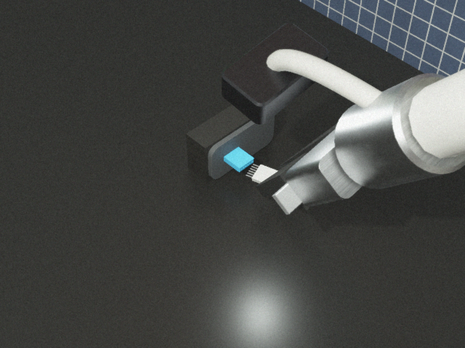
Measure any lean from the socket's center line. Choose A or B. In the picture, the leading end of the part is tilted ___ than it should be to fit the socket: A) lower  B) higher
A
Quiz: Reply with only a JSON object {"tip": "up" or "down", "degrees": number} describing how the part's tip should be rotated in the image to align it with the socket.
{"tip": "up", "degrees": 14}
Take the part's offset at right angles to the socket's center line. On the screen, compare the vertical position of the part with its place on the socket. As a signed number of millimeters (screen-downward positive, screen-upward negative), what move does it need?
-2 mm
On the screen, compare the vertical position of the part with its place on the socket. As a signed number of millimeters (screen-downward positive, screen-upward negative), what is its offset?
+2 mm
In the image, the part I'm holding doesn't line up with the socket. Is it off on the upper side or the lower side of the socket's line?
lower
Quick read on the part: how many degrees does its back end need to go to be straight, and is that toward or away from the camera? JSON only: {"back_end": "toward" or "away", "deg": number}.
{"back_end": "toward", "deg": 8}
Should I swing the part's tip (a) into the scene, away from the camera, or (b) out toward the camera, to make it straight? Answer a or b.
a
